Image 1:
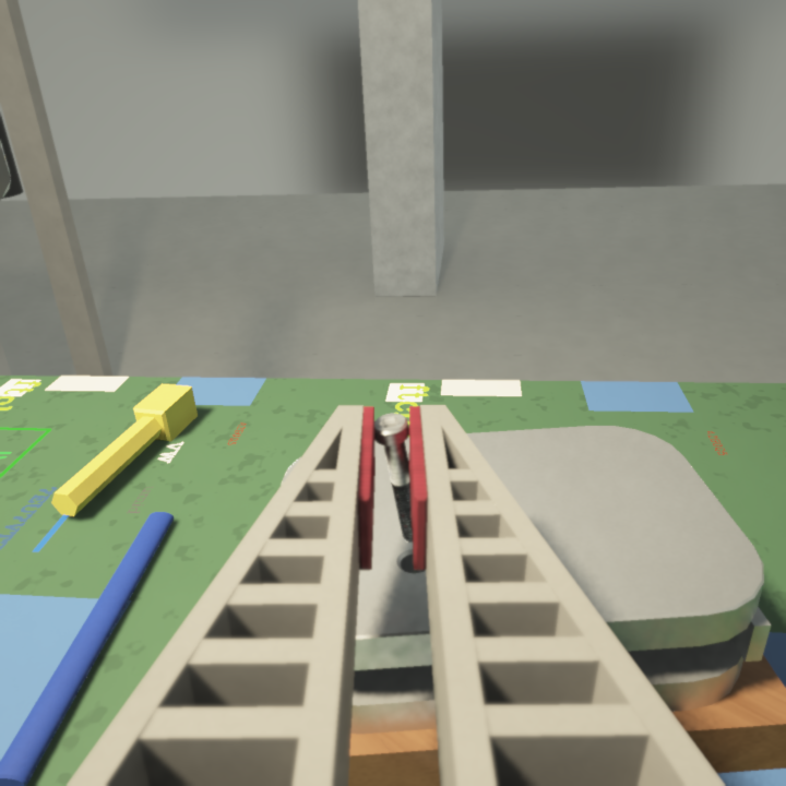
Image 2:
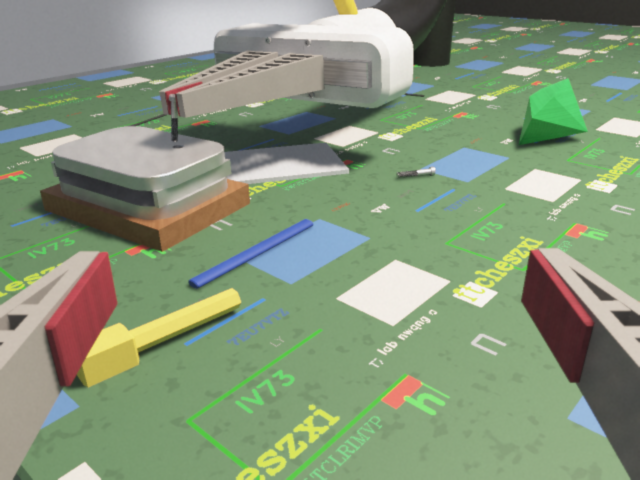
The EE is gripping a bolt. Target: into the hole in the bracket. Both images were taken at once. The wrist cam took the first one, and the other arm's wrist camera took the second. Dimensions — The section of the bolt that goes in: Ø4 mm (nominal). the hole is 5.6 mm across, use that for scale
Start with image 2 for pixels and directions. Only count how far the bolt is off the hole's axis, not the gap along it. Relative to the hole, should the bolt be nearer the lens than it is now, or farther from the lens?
Farther
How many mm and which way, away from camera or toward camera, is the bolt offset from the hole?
1.5 mm toward the camera.
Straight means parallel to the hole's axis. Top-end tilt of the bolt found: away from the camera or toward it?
The top end is tilted 3° toward the camera.
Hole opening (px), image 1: (414, 560)
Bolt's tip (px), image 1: (412, 535)
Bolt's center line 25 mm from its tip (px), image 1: (391, 429)
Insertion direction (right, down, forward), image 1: [0.04, 0.89, 0.46]
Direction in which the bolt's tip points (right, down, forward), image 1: [0.17, 0.84, 0.52]
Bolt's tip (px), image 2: (174, 140)
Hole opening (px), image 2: (178, 146)
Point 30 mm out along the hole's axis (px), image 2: (171, 95)
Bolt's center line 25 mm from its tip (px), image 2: (174, 97)
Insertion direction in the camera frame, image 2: [0.02, 0.89, 0.46]
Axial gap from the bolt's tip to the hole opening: 4.2 mm
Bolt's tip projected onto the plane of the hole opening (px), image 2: (175, 147)
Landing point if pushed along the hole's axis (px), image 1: (413, 553)
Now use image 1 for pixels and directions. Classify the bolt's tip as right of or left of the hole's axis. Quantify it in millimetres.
Left, 0.1 mm
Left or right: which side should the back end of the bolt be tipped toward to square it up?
Right
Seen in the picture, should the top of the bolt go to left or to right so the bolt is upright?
right
